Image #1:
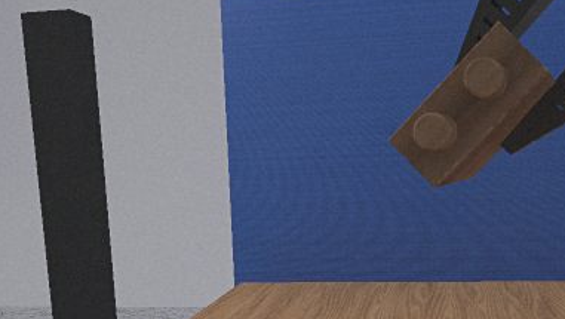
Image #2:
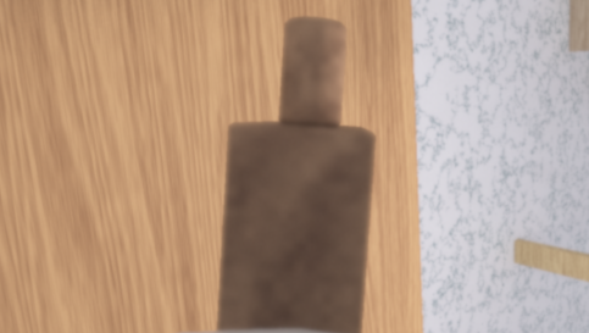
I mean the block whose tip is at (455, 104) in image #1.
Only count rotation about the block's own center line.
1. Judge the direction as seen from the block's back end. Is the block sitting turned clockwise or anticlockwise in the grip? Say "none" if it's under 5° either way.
none
